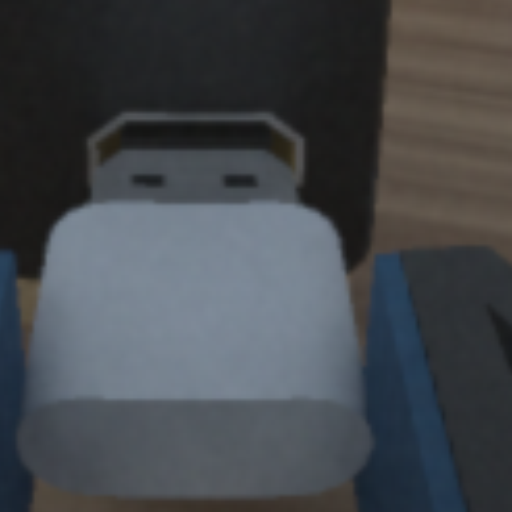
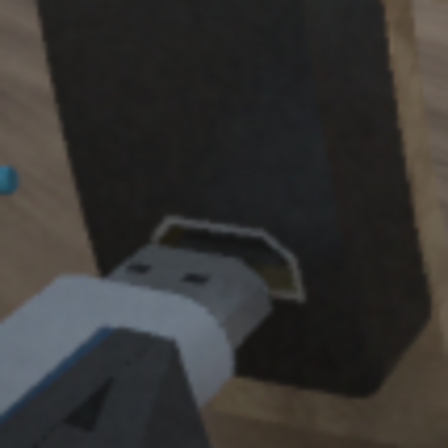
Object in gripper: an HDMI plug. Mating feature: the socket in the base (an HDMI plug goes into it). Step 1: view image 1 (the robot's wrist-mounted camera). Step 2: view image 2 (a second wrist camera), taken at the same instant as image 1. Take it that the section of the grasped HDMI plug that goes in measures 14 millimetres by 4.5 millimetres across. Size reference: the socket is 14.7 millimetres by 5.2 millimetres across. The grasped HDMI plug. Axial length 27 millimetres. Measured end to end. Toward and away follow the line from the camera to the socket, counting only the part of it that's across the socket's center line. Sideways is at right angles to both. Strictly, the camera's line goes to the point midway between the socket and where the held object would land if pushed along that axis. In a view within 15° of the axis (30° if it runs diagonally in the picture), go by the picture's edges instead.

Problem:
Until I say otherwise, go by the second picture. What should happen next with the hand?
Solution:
It's lined up and straight, so guide it straight in.
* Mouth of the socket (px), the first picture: [196, 150]
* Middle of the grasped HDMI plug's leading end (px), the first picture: [194, 174]
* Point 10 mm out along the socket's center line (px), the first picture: [196, 228]
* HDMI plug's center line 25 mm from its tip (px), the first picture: [194, 423]
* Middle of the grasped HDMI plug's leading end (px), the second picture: [200, 273]
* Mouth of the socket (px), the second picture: [222, 256]
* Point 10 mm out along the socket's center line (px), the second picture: [160, 312]
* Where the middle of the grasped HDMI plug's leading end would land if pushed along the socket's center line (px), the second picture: [220, 255]
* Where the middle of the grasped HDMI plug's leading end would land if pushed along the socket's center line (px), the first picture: [194, 149]
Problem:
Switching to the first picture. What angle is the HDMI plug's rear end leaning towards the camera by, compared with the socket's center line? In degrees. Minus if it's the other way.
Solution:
0
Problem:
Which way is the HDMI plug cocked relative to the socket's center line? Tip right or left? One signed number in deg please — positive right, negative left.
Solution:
0
